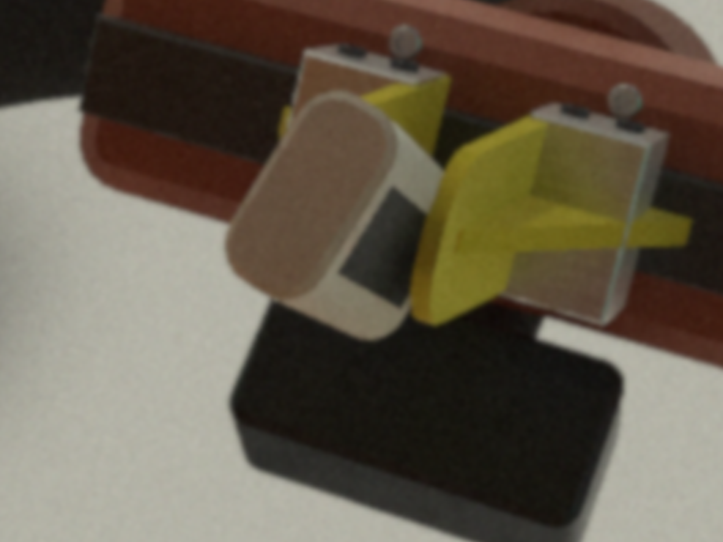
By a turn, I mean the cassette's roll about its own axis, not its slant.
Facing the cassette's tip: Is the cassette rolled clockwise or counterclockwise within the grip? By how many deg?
15° clockwise
